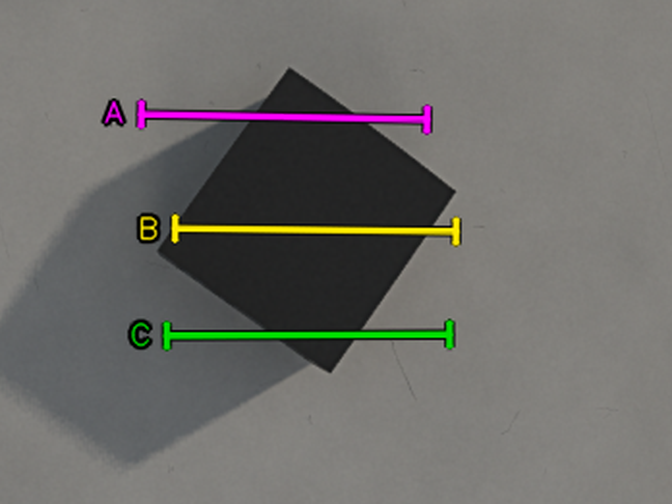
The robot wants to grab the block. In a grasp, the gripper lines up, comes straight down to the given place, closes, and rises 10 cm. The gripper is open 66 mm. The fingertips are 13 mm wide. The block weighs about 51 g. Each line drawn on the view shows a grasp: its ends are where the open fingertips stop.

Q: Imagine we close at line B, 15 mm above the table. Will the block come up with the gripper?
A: No.
